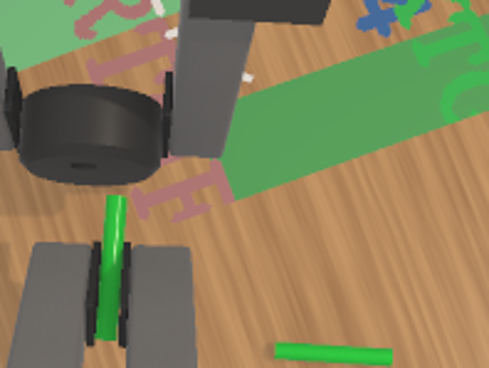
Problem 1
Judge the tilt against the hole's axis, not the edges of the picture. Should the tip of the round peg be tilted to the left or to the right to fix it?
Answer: The tip should be tilted to the left.

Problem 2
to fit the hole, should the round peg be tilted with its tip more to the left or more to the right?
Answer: left

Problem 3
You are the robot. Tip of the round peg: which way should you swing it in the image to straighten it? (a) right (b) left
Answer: b

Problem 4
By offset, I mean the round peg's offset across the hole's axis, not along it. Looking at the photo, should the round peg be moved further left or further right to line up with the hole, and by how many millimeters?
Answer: Further left, 8.0 mm
